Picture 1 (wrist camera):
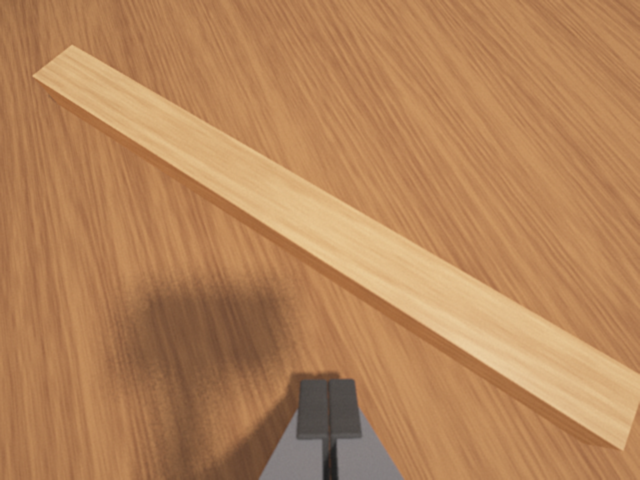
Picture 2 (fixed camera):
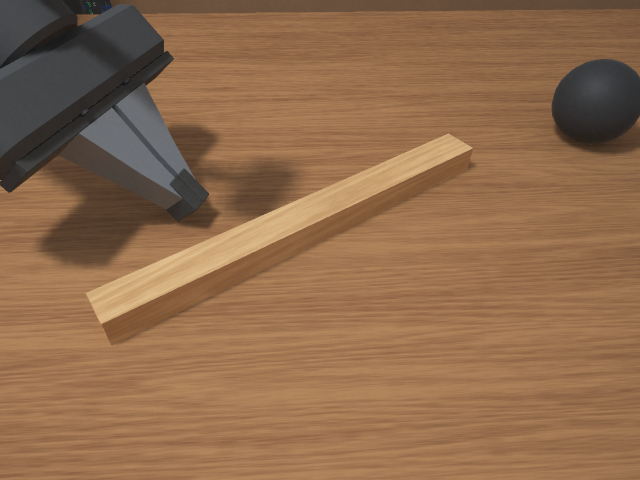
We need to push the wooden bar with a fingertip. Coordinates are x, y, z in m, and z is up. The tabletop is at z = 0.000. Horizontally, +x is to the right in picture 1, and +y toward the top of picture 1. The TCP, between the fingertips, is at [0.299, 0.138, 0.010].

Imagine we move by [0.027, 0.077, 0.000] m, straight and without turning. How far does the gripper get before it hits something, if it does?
About 0.027 m

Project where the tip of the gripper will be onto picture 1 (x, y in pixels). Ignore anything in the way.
[399, 176]

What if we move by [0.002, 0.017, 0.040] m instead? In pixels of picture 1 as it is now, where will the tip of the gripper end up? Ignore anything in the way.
[338, 319]

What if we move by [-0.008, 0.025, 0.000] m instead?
[302, 319]
